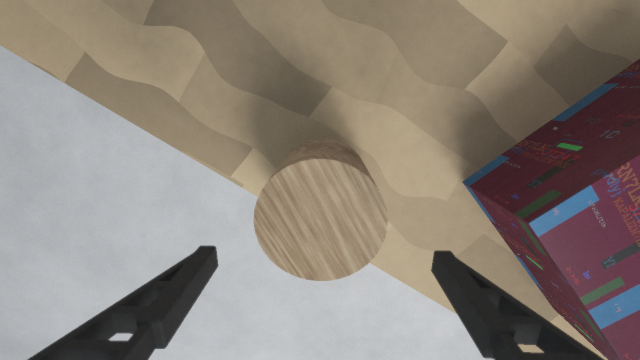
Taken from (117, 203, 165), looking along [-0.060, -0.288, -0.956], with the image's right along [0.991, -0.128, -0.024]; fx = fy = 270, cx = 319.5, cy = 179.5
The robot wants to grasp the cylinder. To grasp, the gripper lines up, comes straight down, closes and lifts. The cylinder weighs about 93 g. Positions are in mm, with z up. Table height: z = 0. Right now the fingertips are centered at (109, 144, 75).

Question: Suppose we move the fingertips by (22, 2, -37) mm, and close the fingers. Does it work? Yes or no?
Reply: No

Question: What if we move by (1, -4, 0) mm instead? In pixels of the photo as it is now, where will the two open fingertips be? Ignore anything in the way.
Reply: (222, 264) and (434, 269)

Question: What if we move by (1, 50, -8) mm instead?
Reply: (196, 123) and (426, 126)

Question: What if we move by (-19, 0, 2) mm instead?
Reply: (168, 263) and (382, 268)

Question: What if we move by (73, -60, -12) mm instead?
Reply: (405, 336) and (580, 341)

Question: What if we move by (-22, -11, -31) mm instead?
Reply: (204, 244) and (365, 248)

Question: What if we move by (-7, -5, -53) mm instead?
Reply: (244, 213) and (385, 216)

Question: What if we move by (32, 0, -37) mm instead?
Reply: (306, 209) and (469, 212)

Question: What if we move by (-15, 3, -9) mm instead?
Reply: (189, 241) and (386, 245)
